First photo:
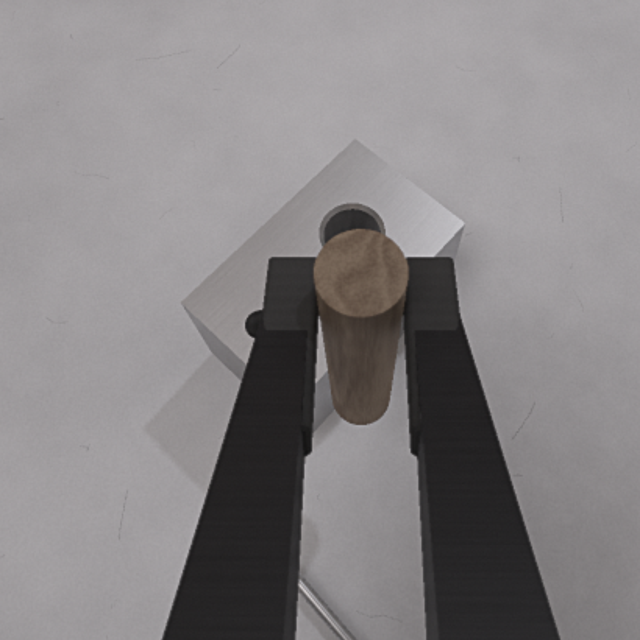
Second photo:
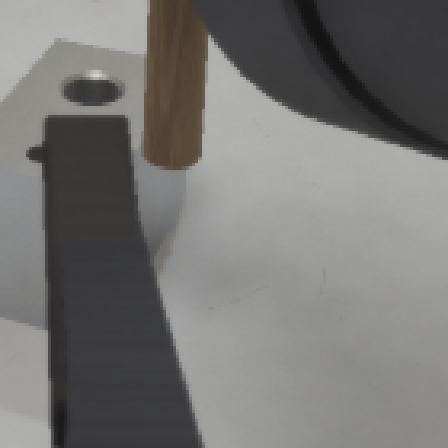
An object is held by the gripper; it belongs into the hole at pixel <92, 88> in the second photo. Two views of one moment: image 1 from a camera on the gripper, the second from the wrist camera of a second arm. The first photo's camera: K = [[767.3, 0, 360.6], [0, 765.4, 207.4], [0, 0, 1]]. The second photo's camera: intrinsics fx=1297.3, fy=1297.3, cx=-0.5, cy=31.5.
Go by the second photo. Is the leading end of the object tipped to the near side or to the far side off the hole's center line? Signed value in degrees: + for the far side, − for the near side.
0.0
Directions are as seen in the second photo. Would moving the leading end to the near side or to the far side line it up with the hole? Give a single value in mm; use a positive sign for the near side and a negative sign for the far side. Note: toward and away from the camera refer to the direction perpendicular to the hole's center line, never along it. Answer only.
-40
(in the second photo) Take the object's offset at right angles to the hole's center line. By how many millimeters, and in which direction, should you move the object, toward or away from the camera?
40 mm away from the camera
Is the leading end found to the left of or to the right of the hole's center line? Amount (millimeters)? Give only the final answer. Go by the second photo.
20 mm right
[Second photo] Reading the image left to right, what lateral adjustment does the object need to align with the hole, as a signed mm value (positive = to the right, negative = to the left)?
-20 mm
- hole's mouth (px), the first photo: (352, 232)
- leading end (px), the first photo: (361, 395)
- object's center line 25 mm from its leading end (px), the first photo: (361, 366)
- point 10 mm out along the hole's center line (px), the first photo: (351, 215)
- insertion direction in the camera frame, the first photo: [0.00, 0.45, 0.89]
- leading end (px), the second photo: (171, 153)
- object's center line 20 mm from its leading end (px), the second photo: (175, 78)
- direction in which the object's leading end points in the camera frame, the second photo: [0.02, 0.88, 0.47]
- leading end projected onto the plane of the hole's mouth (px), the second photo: (170, 178)
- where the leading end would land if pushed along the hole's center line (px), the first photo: (361, 402)
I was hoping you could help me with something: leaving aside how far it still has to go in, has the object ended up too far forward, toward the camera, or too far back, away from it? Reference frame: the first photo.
forward
